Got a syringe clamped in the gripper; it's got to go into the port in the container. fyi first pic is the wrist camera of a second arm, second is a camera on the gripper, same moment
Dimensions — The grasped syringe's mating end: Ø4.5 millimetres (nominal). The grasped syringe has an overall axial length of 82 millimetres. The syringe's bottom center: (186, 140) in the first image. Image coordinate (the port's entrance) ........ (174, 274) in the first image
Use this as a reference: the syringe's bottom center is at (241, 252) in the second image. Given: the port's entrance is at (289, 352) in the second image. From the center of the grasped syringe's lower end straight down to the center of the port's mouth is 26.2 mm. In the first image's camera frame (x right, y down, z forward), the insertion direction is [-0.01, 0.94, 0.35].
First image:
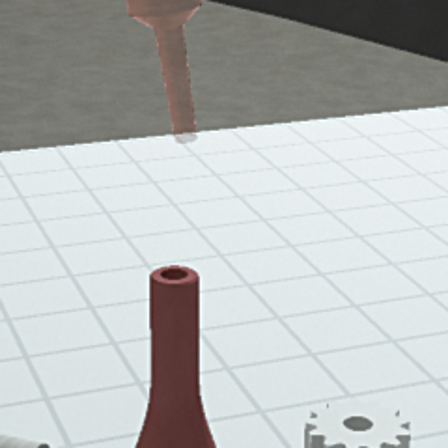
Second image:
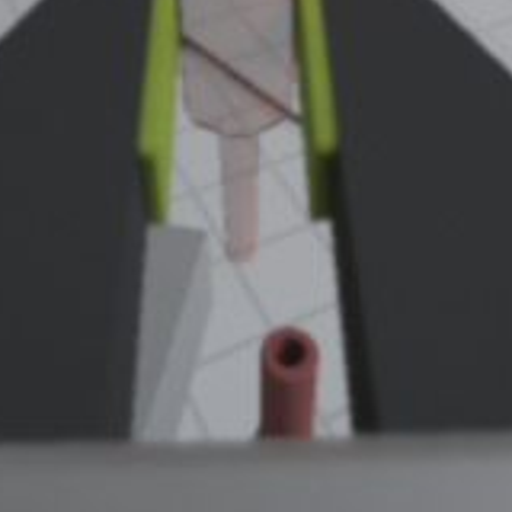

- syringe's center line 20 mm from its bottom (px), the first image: (167, 16)
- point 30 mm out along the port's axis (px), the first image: (172, 104)
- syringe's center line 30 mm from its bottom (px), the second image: (236, 31)
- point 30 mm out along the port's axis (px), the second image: (296, 210)
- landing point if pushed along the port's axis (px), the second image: (242, 373)
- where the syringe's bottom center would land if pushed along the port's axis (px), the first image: (187, 291)
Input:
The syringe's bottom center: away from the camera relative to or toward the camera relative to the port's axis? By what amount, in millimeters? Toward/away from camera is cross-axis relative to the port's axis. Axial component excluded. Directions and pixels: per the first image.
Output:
toward, 7 mm
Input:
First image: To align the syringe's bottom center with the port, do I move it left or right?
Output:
left
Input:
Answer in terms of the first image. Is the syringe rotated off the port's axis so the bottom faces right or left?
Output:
right
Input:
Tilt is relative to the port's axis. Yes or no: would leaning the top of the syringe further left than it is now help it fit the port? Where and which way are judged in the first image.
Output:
no
